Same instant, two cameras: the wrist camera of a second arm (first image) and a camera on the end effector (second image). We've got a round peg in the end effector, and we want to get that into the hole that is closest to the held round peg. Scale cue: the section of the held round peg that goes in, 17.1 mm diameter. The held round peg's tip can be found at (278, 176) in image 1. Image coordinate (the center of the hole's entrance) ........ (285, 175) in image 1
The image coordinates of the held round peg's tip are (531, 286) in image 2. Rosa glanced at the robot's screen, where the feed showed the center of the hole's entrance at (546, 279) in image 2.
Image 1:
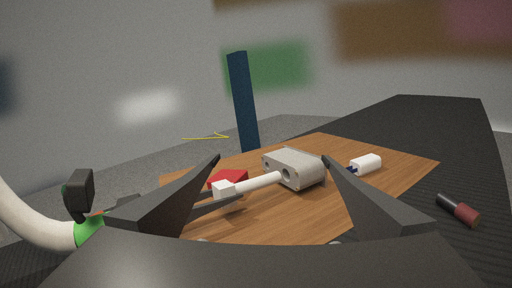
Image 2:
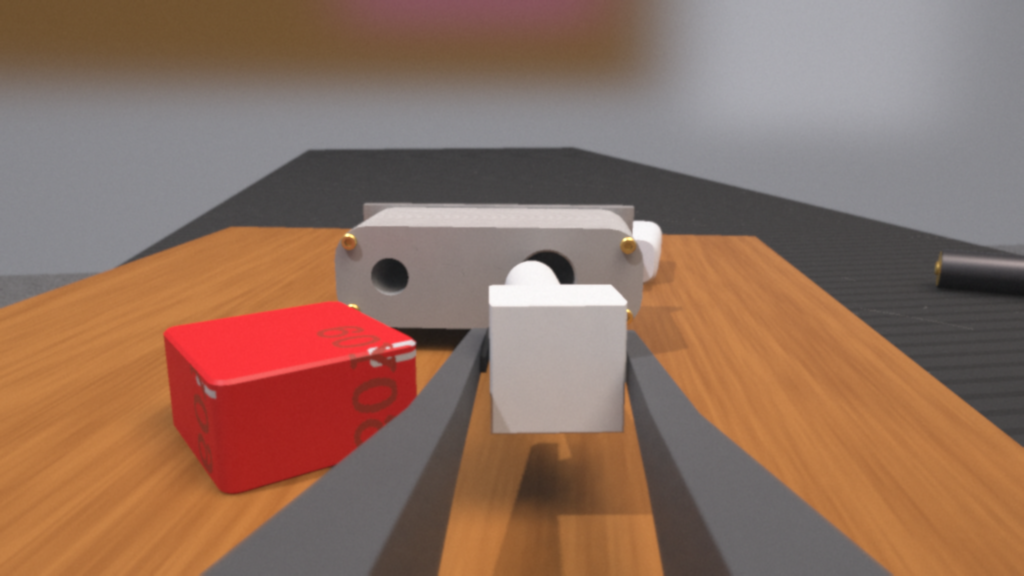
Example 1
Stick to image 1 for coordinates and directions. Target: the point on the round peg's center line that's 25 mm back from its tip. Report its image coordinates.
(264, 181)
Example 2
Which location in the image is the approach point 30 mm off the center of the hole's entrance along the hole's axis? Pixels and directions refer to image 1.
(268, 181)
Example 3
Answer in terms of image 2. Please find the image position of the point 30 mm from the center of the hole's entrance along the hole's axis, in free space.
(545, 302)
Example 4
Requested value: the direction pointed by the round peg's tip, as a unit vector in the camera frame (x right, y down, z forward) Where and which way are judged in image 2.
[-0.02, -0.17, 0.99]
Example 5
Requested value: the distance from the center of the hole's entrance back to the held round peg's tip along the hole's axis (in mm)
9.3
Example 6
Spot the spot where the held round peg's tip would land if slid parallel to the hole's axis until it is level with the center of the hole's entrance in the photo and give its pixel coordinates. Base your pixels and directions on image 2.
(531, 280)
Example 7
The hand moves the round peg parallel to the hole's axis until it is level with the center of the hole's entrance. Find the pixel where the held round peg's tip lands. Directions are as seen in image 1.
(284, 174)
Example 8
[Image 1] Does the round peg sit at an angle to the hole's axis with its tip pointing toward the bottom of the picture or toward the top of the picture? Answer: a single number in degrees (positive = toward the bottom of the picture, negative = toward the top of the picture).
+1
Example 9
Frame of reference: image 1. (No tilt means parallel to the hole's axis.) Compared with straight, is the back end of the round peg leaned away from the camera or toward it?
Toward the camera
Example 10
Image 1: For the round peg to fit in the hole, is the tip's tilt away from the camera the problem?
Yes
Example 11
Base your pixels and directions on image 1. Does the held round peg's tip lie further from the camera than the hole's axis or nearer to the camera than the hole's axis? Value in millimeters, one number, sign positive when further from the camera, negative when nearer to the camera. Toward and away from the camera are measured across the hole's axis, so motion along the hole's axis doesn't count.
+4.7
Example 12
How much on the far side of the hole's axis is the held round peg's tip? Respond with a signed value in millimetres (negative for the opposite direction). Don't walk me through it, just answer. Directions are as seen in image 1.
+4.7
